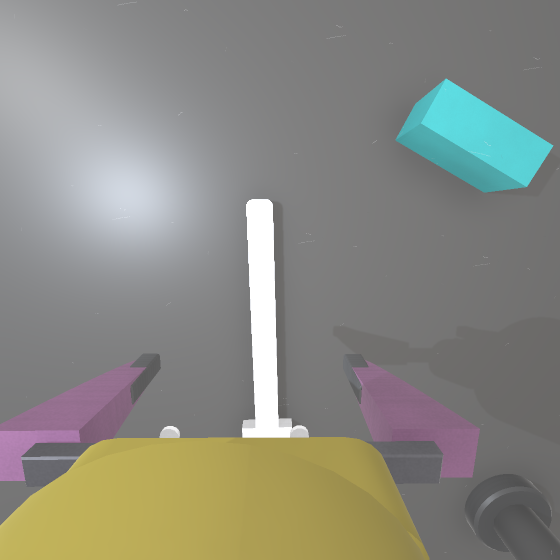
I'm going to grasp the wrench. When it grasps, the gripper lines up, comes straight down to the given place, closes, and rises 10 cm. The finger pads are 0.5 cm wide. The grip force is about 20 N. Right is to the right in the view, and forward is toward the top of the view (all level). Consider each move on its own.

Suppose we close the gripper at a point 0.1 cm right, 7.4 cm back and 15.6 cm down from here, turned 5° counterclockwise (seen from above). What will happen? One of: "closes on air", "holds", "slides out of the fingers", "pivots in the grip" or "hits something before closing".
holds

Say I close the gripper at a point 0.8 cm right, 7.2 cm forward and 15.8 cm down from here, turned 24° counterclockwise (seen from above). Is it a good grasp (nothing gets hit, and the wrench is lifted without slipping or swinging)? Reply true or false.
false

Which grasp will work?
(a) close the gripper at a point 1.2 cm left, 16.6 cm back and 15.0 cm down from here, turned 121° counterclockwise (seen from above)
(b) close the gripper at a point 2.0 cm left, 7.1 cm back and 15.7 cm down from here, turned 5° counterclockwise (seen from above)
(b)

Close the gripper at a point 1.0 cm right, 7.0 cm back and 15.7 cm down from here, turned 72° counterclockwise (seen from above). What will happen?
A finger hits the wrench on the way in.

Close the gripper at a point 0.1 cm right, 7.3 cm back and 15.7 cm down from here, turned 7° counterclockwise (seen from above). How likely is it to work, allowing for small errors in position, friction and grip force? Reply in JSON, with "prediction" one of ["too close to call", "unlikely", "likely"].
{"prediction": "likely"}

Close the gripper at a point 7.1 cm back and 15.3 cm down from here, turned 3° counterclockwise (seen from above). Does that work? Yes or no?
Yes

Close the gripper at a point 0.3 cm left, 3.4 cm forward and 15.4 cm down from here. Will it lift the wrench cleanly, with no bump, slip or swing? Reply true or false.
false

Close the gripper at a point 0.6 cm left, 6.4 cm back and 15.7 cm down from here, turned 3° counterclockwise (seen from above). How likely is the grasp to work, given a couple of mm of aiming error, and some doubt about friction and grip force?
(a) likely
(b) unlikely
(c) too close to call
a

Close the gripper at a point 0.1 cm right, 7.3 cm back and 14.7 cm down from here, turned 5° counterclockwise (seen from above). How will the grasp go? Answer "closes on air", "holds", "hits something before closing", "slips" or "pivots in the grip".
closes on air
